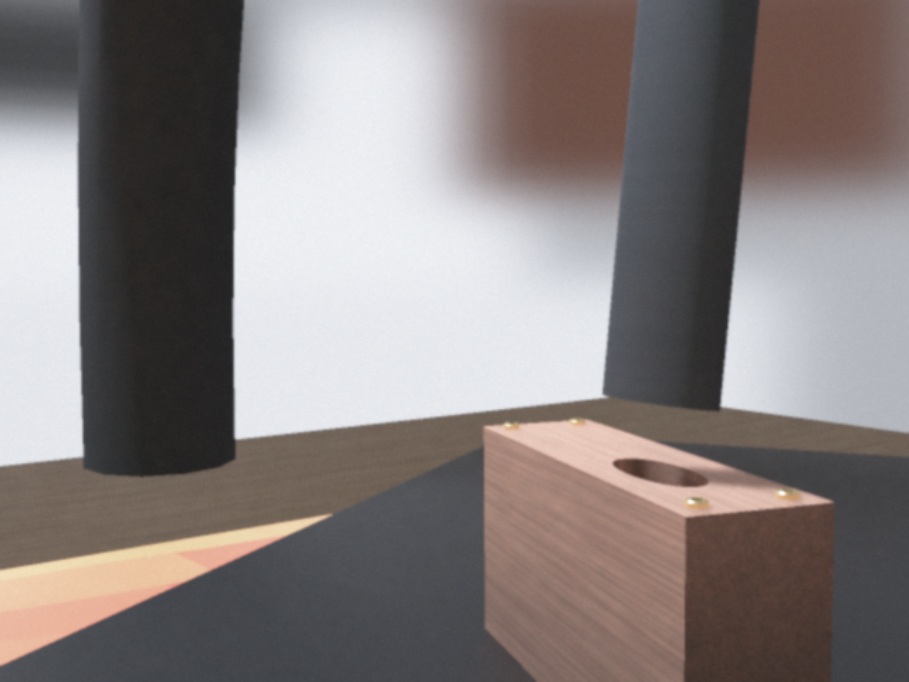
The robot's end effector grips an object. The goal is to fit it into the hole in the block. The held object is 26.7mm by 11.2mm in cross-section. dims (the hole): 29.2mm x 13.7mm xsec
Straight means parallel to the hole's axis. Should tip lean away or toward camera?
away
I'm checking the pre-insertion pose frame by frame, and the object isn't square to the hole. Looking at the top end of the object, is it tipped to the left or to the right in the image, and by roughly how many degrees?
To the right, about 5°
